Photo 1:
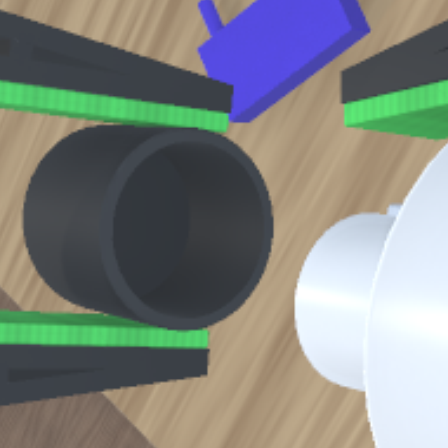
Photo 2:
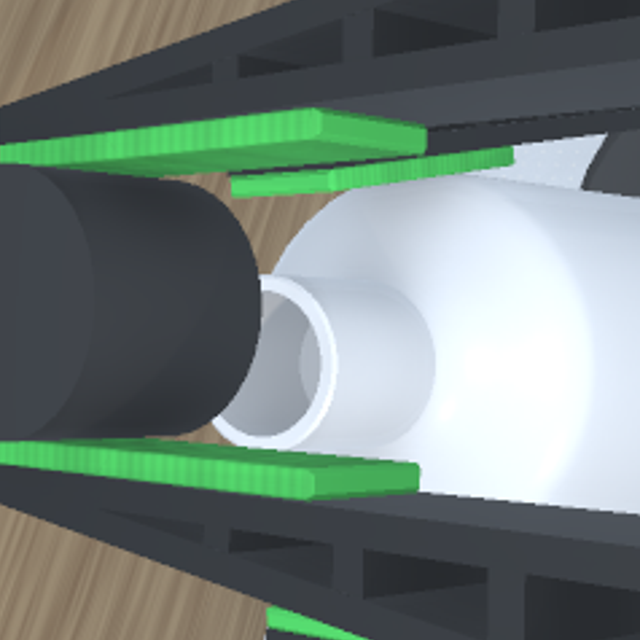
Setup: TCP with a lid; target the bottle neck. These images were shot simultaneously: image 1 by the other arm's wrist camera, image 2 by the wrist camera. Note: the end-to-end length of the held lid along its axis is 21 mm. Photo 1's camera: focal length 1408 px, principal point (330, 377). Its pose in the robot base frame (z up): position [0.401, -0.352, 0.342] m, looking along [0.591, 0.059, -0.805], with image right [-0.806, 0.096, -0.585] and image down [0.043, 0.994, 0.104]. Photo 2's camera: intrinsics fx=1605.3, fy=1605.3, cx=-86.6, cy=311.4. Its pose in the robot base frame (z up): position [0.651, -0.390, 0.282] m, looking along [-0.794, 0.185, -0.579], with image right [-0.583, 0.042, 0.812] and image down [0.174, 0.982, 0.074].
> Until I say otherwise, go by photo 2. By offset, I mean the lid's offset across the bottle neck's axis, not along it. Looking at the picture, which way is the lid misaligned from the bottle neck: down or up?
Up
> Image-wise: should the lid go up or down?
Down
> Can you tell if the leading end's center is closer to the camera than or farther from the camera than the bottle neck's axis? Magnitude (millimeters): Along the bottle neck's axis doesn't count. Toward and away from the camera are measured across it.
7.5 mm closer
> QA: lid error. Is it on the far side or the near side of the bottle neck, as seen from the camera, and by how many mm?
Near side, 7.5 mm
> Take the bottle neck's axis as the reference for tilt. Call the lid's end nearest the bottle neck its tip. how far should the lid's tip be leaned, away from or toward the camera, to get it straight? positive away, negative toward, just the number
+2°
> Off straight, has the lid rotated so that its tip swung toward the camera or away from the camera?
Toward the camera
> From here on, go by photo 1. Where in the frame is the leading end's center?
(191, 230)
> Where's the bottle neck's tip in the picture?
(361, 300)
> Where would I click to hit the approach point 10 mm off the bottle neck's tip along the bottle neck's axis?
(306, 290)
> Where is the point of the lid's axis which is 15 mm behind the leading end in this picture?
(130, 221)
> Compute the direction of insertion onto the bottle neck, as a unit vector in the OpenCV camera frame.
[0.63, 0.16, -0.76]
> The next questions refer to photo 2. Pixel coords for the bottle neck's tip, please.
(260, 363)
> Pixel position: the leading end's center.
(164, 308)
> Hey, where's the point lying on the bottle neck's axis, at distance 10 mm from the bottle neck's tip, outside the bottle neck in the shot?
(199, 363)
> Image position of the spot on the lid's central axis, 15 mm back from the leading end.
(48, 304)
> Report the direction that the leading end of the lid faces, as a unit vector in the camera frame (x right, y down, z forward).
[0.80, 0.02, 0.61]
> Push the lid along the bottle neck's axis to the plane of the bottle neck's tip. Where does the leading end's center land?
(317, 314)
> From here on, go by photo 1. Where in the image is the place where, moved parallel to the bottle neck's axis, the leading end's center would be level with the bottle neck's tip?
(314, 248)
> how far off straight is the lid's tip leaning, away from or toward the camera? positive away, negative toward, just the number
-2°
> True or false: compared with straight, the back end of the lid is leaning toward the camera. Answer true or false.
false
